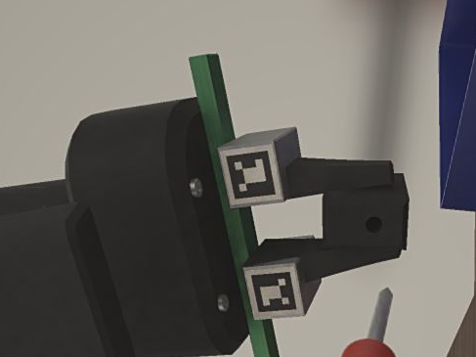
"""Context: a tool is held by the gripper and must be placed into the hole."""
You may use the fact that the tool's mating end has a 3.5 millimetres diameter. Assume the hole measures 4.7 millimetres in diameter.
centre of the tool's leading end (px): [387, 288]
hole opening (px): [373, 224]
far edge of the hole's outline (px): [374, 233]
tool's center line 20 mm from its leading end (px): [379, 321]
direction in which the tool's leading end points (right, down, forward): [0.18, -0.40, 0.90]
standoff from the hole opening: 22 mm
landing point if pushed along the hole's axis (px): [385, 259]
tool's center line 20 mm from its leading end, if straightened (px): [389, 322]
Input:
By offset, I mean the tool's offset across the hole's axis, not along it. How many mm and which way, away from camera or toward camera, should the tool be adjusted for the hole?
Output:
10 mm toward the camera.
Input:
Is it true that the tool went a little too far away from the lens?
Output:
Yes
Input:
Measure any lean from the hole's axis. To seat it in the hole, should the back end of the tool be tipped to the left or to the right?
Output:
right
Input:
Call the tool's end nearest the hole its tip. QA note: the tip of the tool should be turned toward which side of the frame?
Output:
Left
